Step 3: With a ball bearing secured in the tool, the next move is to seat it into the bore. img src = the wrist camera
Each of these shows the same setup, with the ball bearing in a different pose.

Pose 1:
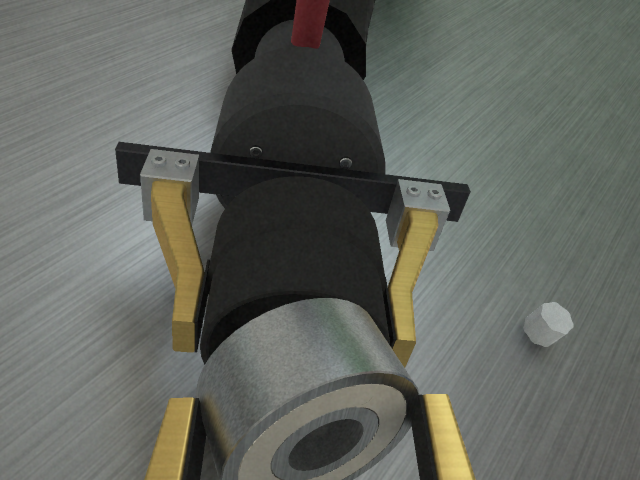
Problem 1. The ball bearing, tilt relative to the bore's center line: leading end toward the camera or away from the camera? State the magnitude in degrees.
Away, 2°
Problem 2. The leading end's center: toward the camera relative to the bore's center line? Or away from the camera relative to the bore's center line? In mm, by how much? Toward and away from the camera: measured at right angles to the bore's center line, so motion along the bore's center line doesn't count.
Toward, 8 mm

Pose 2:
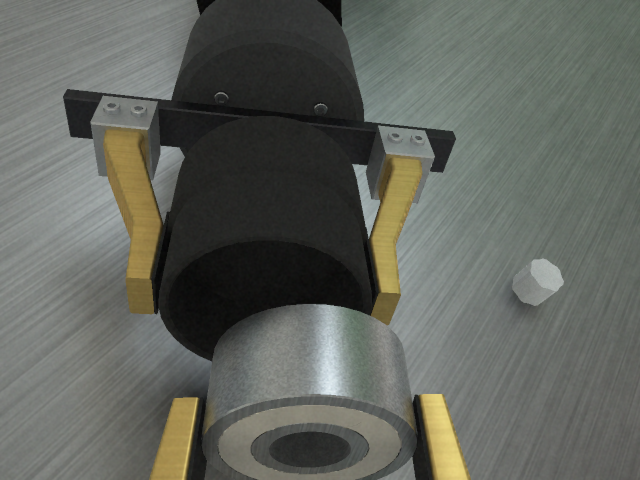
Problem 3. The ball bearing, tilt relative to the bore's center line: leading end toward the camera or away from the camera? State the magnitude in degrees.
Toward, 1°
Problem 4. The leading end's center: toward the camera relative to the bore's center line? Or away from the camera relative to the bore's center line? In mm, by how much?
Away, 10 mm

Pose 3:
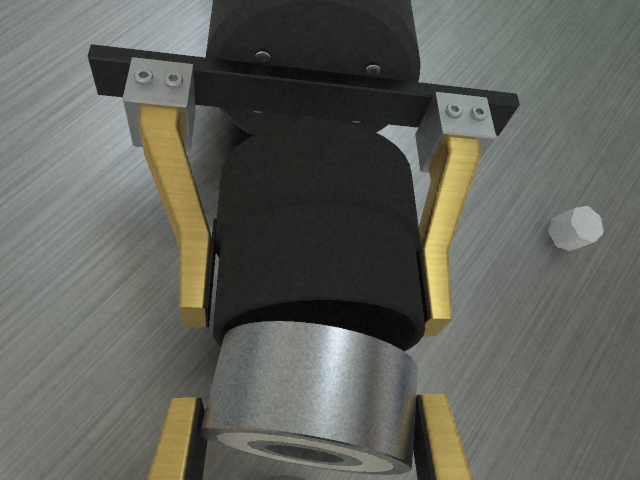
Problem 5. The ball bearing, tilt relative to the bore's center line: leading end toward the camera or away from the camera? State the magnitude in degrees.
0°
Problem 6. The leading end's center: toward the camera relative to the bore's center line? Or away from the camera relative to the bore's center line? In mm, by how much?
0 mm

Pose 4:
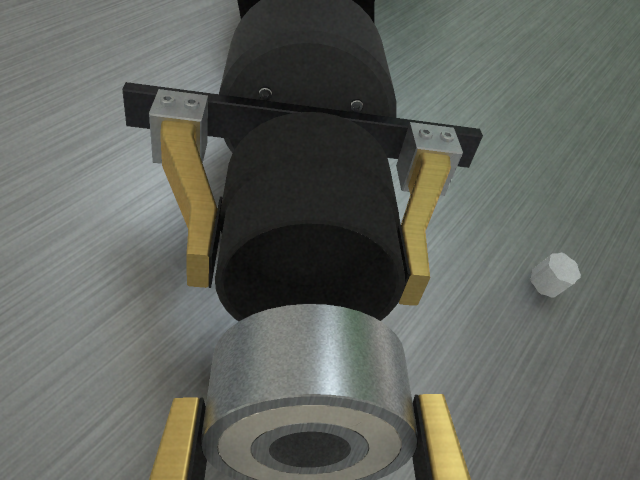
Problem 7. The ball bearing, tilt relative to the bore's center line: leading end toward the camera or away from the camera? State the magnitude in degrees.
0°
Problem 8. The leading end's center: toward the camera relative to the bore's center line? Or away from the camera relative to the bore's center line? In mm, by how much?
Away, 3 mm

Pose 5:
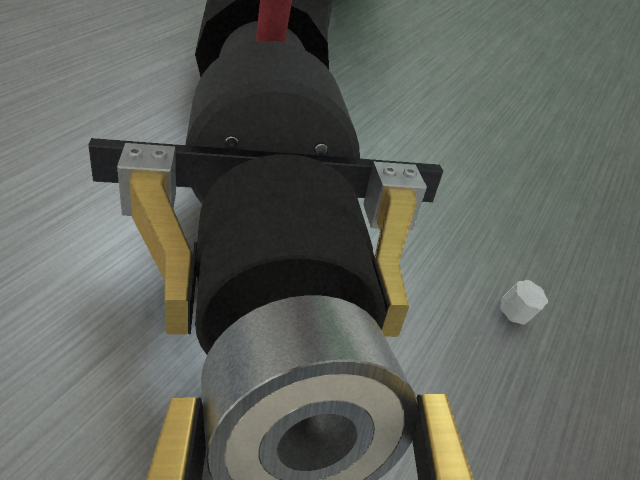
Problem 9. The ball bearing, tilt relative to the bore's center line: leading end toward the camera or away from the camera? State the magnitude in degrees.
Away, 7°
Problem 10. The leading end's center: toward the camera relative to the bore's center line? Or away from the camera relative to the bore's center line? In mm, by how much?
0 mm

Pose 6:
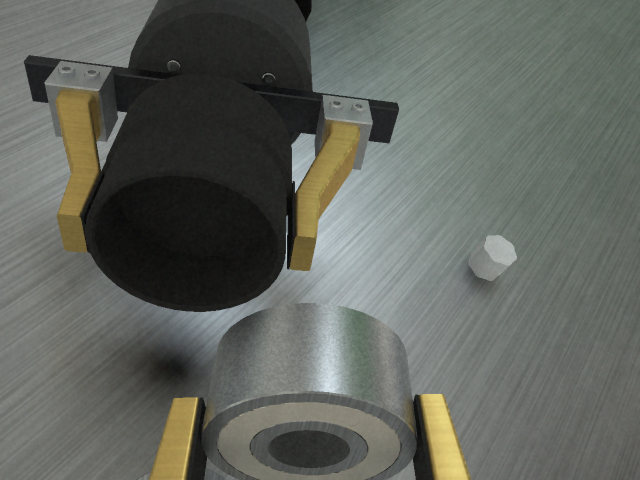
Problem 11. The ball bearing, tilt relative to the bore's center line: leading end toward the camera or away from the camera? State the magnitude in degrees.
Toward, 1°
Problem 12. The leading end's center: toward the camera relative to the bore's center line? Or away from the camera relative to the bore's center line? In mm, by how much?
Away, 10 mm

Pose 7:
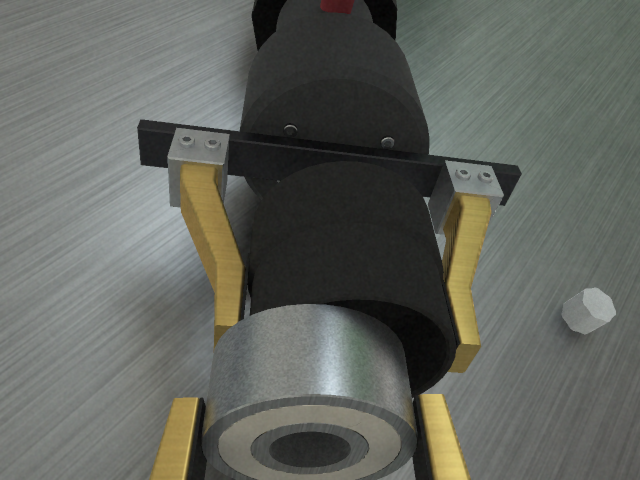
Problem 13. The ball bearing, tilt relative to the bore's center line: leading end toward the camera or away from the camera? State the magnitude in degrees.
0°

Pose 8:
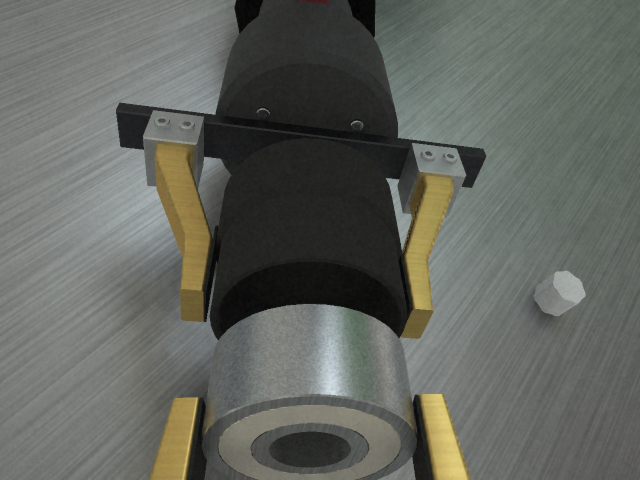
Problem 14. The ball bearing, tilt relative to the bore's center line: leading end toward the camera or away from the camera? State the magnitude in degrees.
0°
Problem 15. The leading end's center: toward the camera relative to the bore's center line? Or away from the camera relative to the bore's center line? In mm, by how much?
0 mm
